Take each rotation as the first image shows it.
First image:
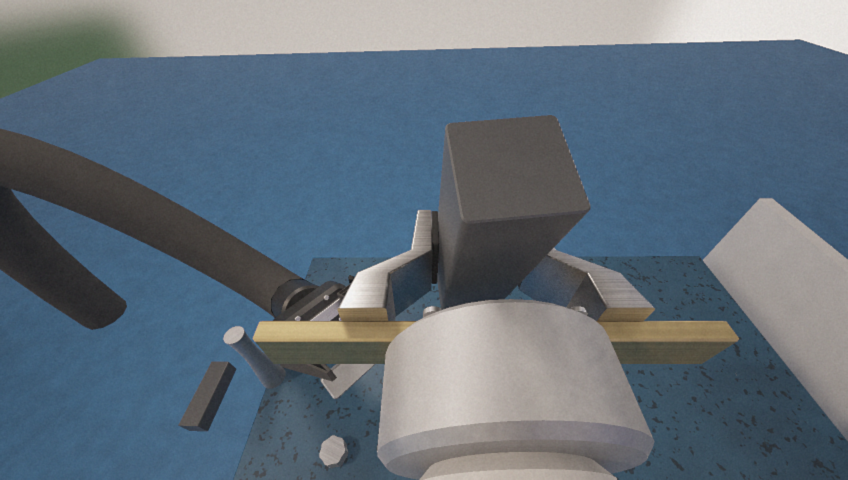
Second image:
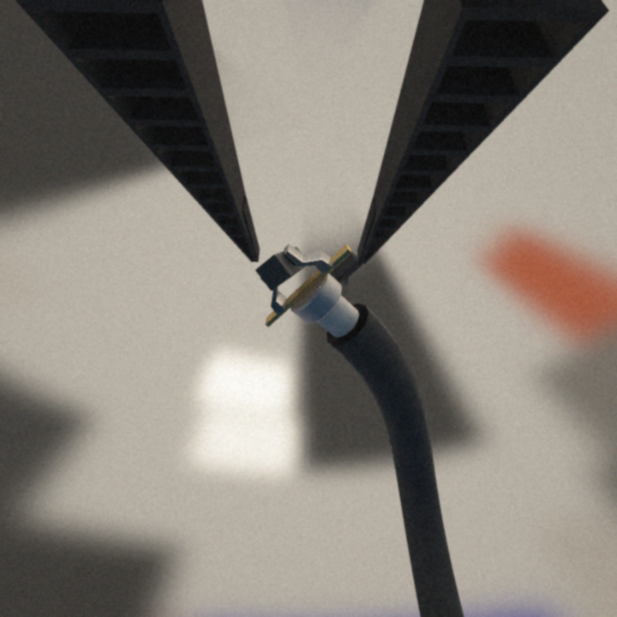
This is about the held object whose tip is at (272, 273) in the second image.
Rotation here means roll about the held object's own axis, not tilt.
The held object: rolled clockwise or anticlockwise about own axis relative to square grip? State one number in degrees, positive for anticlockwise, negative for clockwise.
+6.0
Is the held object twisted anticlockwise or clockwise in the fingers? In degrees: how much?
anticlockwise, 6.0°
